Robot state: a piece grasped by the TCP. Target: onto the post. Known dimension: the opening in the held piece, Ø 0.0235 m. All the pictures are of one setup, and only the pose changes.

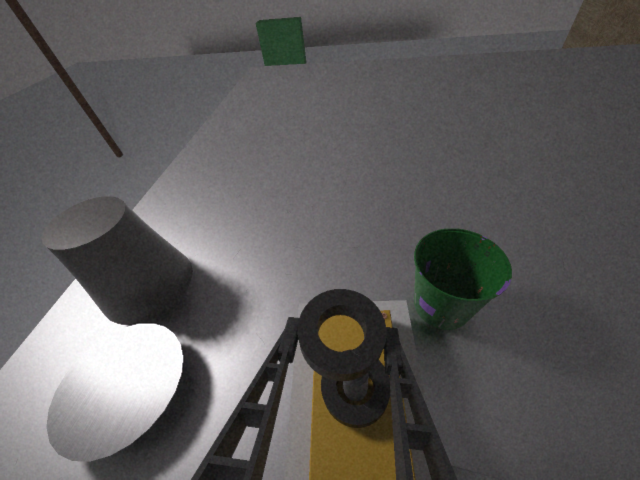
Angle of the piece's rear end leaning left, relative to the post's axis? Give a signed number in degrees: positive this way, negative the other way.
-4
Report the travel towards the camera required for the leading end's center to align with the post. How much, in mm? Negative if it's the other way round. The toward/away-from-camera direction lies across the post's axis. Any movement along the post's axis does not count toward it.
10
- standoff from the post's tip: 23 mm

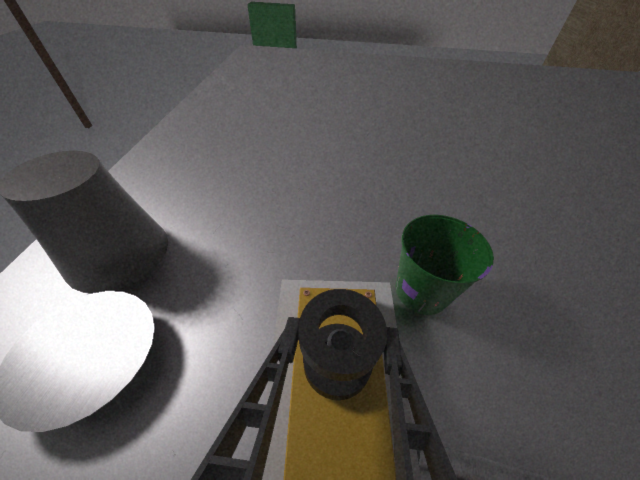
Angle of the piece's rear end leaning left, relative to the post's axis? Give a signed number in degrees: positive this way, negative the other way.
-2
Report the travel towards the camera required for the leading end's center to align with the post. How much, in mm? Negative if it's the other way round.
-2
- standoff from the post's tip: 9 mm

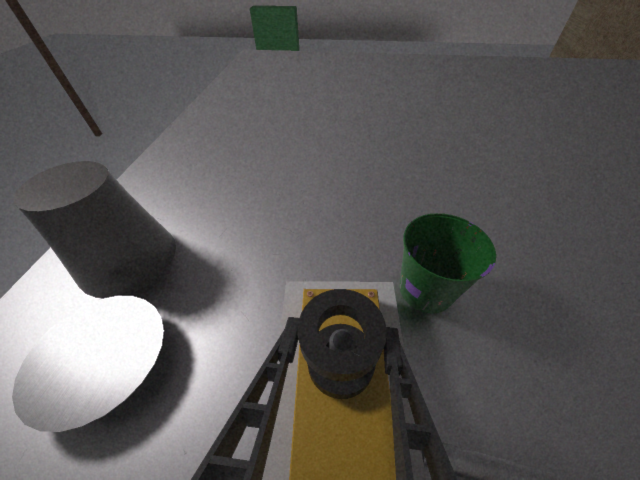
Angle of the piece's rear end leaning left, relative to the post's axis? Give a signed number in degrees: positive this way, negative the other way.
0
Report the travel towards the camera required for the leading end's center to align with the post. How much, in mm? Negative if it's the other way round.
-3
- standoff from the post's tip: 12 mm

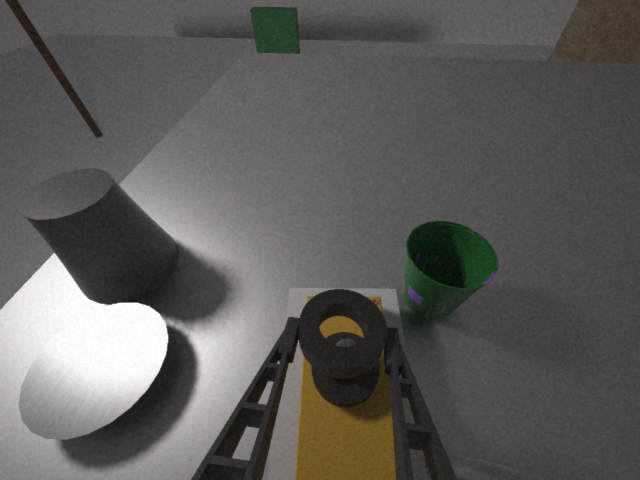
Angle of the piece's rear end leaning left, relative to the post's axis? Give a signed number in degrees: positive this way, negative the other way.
-4
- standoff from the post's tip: 18 mm
